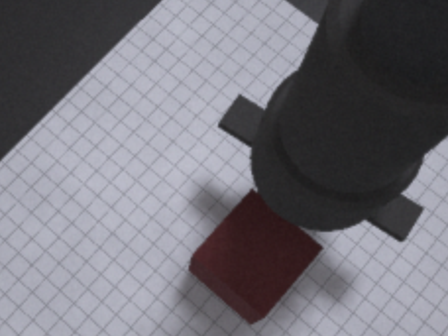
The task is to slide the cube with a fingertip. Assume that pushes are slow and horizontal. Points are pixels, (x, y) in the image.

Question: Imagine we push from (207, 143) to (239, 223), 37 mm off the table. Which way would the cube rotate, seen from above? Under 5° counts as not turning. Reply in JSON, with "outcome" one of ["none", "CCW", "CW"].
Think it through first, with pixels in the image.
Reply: In the image, it goes mostly down.
The center of mass is at (251, 259). Projected to the push's height, it's at (254, 255).
The push's line passes through the center of mass.
Pushing down, through the center of mass, slides it with almost no turn.
Answer: {"outcome": "none"}
